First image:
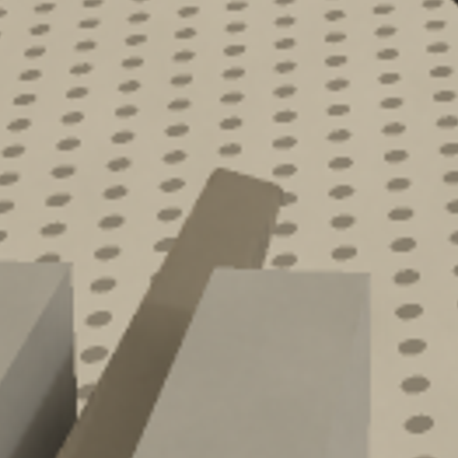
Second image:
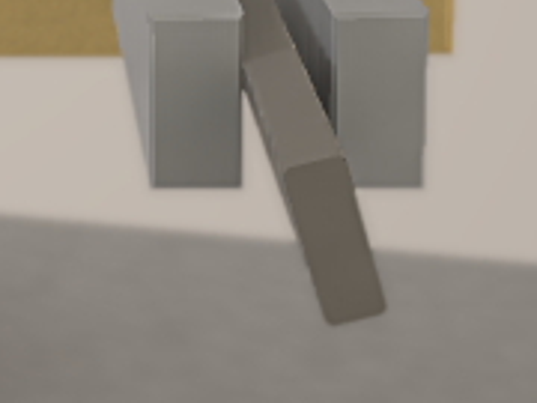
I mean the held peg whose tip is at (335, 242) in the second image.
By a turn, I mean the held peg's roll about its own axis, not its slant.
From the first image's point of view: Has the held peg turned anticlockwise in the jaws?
No

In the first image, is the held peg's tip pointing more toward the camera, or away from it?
Away

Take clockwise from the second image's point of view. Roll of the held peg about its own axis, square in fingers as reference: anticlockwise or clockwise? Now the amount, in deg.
Anticlockwise, 15 deg

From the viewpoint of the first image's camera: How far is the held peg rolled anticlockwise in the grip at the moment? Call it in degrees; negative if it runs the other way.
-15

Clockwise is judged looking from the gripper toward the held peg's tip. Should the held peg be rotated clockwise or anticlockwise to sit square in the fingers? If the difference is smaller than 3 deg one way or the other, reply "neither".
Anticlockwise
